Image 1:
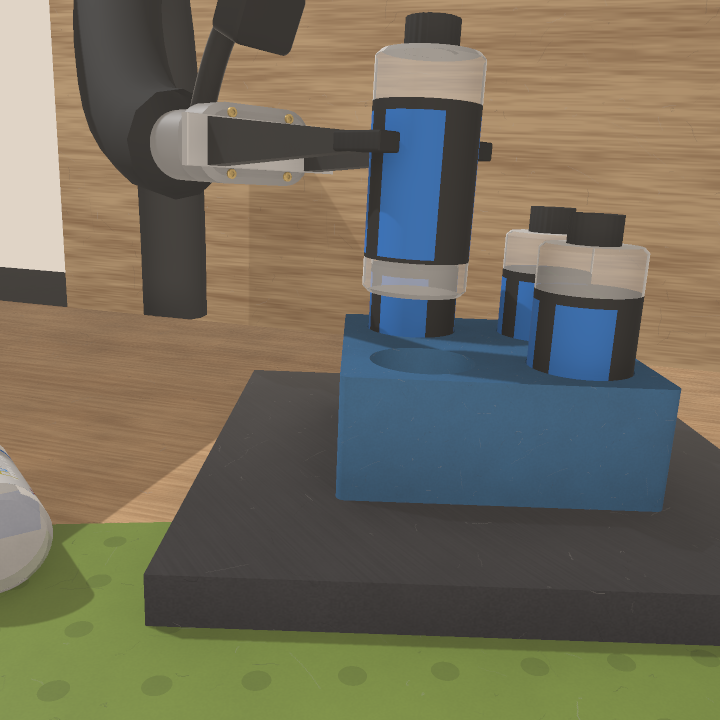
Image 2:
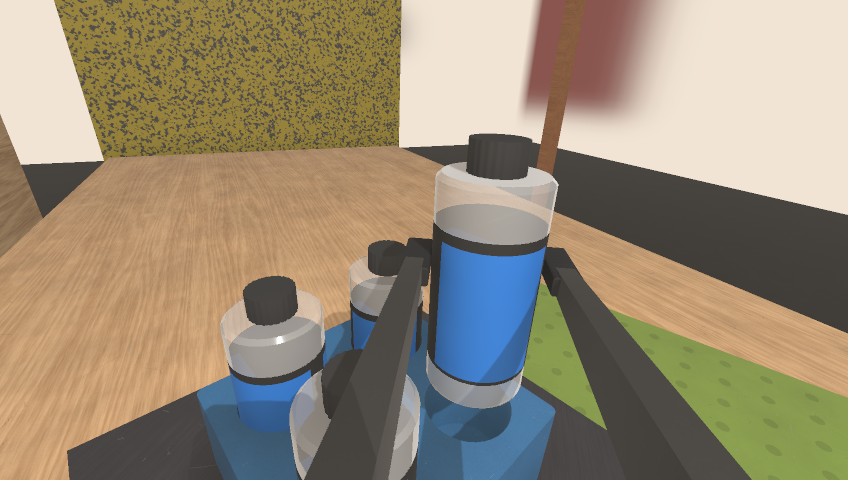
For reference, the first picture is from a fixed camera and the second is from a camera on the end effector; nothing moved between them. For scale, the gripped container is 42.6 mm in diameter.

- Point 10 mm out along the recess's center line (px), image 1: x=423, y=336
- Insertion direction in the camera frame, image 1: [-0.04, 0.97, 0.25]
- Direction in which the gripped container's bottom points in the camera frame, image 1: [-0.06, 0.97, 0.24]
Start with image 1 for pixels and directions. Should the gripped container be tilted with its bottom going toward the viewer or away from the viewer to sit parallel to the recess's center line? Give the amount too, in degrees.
0°
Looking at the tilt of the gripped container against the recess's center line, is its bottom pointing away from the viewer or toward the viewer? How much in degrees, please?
0°
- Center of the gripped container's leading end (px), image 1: x=413, y=292
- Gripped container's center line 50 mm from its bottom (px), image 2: x=484, y=276
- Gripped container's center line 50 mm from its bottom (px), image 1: x=422, y=166
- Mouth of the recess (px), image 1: x=422, y=360
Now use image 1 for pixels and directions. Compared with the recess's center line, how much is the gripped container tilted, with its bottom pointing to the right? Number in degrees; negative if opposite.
-1
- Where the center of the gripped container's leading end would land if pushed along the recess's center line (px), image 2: x=466, y=415
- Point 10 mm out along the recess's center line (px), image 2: x=469, y=387
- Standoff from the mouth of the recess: 27.2 mm
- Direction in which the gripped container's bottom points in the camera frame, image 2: [-0.04, 0.92, 0.40]
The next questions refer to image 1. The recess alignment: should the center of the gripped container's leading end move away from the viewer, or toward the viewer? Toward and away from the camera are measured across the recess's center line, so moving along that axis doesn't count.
Toward
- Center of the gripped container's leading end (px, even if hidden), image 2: x=472, y=372
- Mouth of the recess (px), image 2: x=467, y=402
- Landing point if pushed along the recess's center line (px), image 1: x=409, y=356
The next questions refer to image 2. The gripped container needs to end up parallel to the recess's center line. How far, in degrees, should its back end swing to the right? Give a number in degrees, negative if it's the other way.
1
